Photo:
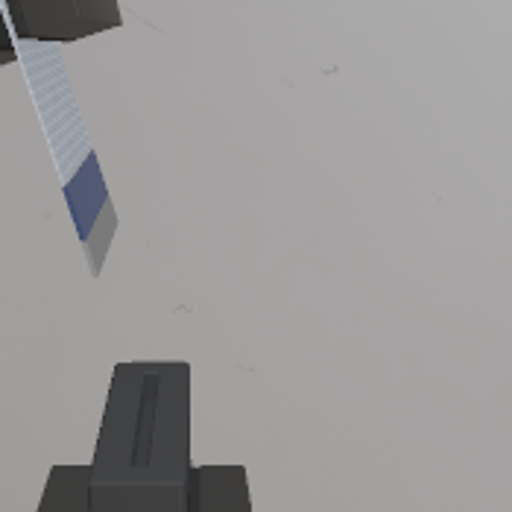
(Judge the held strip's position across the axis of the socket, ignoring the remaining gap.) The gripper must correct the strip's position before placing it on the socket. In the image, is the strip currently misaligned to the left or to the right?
To the left
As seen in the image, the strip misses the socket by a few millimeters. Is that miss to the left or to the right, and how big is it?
To the left, 3.8 mm
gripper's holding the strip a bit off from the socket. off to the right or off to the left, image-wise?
to the left
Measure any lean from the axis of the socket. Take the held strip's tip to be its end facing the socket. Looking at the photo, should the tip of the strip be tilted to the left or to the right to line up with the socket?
To the left.
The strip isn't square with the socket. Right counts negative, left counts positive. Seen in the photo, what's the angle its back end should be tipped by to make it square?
-17°
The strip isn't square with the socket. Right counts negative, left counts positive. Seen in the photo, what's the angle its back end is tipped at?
17°
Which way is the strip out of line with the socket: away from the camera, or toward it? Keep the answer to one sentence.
It is out of line away from the camera.
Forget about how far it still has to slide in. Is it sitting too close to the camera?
No
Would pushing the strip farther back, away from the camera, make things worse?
Yes
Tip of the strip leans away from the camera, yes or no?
No
